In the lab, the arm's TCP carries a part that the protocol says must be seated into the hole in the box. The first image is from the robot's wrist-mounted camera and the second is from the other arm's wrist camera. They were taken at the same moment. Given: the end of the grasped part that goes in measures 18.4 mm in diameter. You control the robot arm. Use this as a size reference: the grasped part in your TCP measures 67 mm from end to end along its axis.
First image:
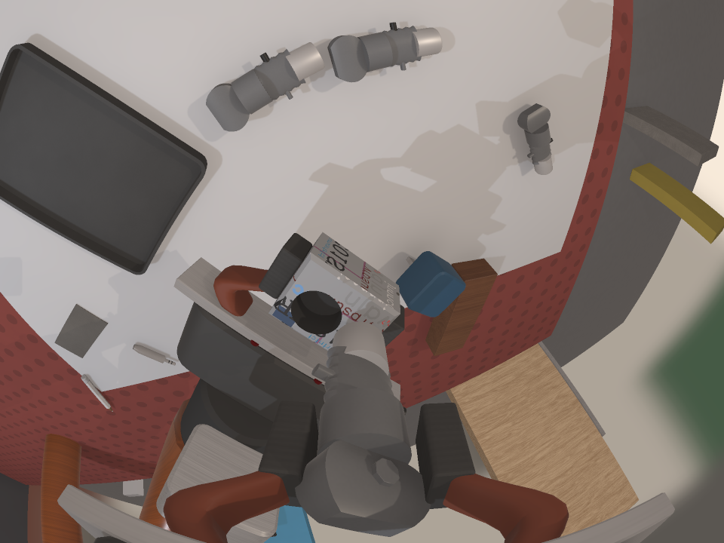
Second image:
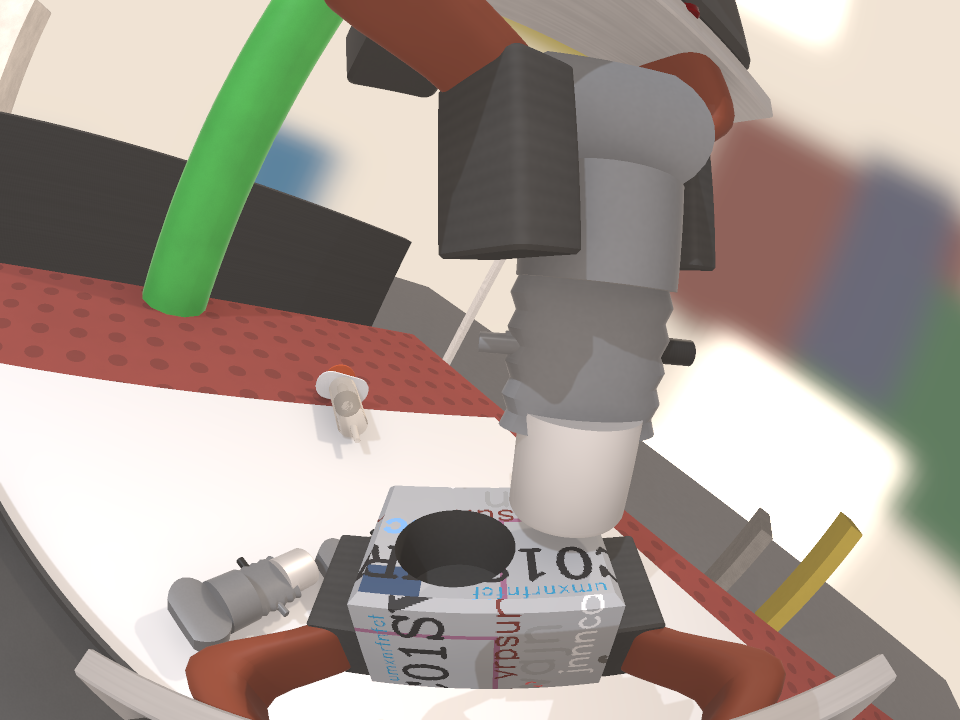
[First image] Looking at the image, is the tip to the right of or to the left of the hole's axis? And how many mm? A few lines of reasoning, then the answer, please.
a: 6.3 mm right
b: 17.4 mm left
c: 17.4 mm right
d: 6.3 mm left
Tip at (358, 341), hole at (316, 313)
Gap along the axis ≈ 5.1 mm
Pushed straight in, it lands at (359, 333)
Its miss has a component of 47.2 px to the right
Scale that way ≈ 2.72 px/mm
Offset = 47.2 / 2.72 = 17.4 mm
Answer: c
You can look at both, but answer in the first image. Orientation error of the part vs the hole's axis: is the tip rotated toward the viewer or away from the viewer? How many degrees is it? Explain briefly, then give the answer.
Tip at (358, 341)
50 mm back along its center line: (364, 462)
If it were straight, that would be at (341, 463)
The difference has a component of 5.0 px toward the viewer
At about 2.06 px/mm, that's 5.0 / 2.06 = 2.4 mm
Its back end leans asin(2.4 / 50) = 3° that way, so its tip points away from the viewer
Answer: away, 3 degrees
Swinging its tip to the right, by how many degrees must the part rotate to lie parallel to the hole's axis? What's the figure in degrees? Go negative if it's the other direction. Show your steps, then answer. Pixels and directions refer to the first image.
Tip at (358, 341)
50 mm back along its center line: (364, 462)
If it were straight, that would be at (341, 463)
The difference has a component of 21.6 px to the right
At about 4.13 px/mm, that's 21.6 / 4.13 = 5.2 mm
Its back end leans asin(5.2 / 50) = 6° that way, so its tip points to the left
Answer: 6
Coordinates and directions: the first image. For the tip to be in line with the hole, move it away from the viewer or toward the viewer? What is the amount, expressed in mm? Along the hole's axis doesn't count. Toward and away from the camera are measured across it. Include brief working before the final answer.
The first image: tip at (358, 341), hole at (316, 313)
The second image: tip at (565, 507), hole at (455, 544)
Let g be the gap along the axis, d the offset away from the first image's camera, and s the offset to the right in the first image
s ≈ 17.3 mm
In the first image it looks 4.3 mm out along the axis: 0.58 g + 0.81 d - 0.11 s = 4.3
In the second image it looks 4.7 mm out along the axis: 0.76 g - 0.62 d + 0.19 s = 4.7
Solving: g = 5.1 mm, d = 4.0 mm
Answer: toward, 4.0 mm
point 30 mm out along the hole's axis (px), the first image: (295, 369)
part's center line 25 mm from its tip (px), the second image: (589, 352)
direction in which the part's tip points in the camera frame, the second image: [-0.08, 0.98, 0.19]
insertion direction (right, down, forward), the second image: [0.00, 0.96, 0.27]
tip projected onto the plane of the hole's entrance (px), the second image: (562, 531)
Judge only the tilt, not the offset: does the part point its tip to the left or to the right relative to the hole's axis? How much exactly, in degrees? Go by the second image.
left, 4 degrees
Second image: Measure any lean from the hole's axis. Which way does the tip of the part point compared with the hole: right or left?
Left
